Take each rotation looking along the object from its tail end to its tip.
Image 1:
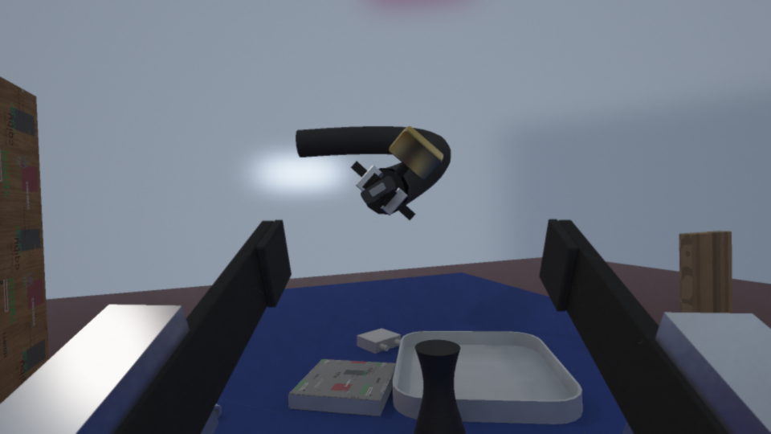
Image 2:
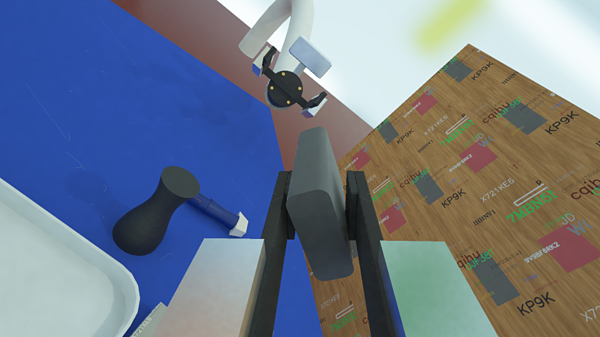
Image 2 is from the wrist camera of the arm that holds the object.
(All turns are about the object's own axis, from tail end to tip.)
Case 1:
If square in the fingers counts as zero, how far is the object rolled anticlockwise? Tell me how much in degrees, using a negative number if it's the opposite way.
17
